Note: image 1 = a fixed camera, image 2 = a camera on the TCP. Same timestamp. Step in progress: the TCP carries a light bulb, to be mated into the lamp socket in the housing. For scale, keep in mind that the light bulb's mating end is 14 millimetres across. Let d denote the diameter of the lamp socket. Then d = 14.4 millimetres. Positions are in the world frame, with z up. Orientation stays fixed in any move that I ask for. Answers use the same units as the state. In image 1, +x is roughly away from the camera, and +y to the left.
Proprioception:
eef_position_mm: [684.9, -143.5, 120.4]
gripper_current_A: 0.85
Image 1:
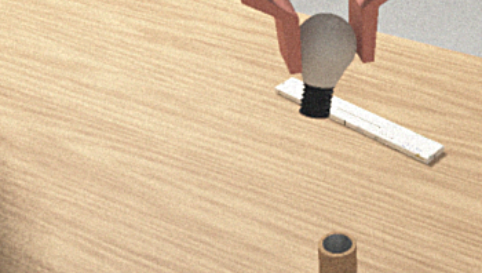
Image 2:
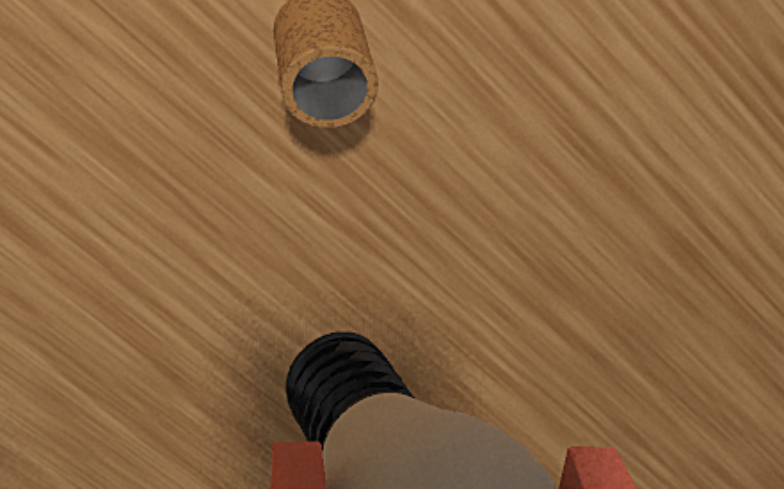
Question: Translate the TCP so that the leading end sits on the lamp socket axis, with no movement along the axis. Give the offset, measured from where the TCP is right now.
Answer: [0.5, -8.5, 0.0]
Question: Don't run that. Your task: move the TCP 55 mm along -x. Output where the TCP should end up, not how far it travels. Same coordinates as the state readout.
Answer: [629.9, -143.5, 120.4]
